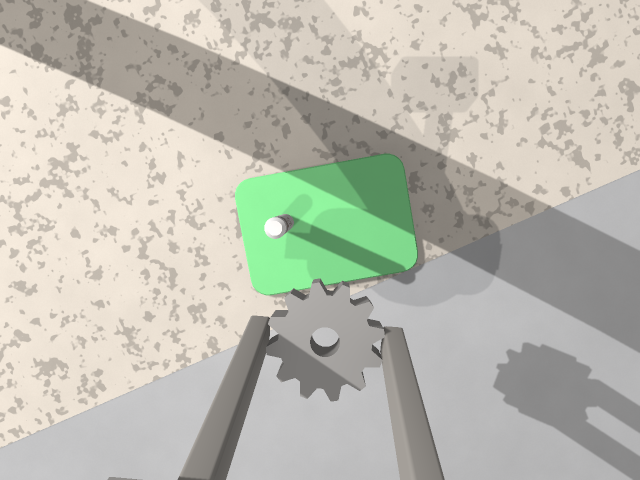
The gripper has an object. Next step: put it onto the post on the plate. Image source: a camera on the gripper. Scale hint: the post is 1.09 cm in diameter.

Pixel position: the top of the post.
(274, 228)

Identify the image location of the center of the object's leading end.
(325, 333)

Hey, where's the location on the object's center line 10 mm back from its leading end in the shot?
(325, 338)

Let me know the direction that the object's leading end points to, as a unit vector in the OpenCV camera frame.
[0.03, -0.02, 1.00]

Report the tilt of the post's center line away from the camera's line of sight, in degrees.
7

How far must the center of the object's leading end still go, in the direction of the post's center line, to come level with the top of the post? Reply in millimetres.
Hard to tell from nearly end-on: roughly 33 to 57 mm. A look from the side would settle it.

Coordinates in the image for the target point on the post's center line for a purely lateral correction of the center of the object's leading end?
(262, 234)

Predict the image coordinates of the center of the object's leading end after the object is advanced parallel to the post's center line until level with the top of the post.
(325, 307)

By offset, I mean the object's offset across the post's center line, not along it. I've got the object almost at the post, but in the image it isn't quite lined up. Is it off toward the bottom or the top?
bottom

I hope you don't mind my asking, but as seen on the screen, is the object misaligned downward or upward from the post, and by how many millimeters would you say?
Downward, 40.2 mm

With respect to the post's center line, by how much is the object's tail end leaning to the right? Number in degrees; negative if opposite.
-1

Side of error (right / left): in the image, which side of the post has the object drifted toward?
Right

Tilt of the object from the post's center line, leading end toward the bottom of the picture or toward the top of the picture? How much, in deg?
4° down

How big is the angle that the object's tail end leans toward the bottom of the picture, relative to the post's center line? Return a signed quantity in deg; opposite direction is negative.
-4
